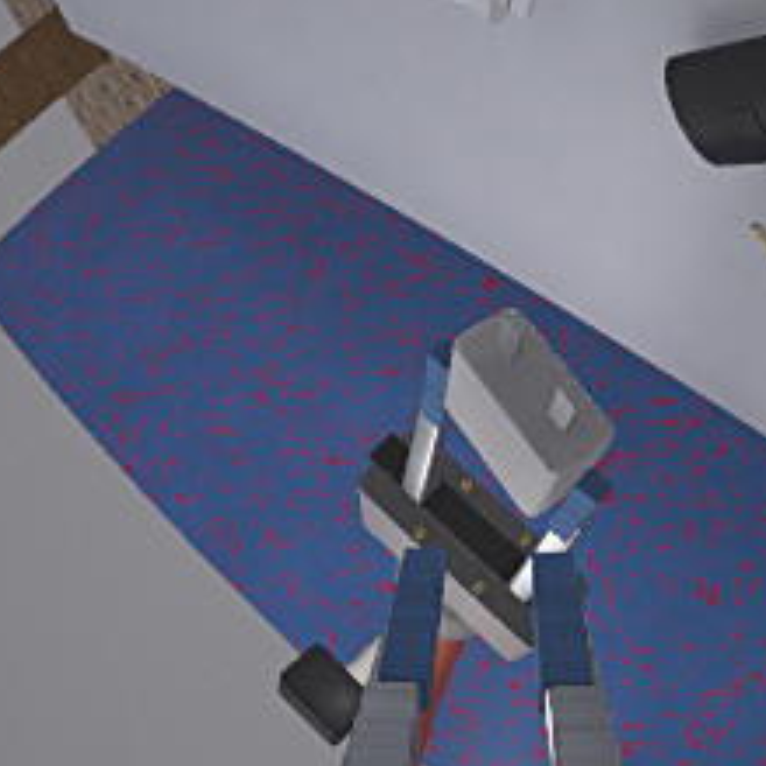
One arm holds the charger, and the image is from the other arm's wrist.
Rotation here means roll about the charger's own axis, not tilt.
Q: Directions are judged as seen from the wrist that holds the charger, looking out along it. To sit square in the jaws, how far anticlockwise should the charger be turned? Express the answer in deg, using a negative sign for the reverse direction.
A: -12
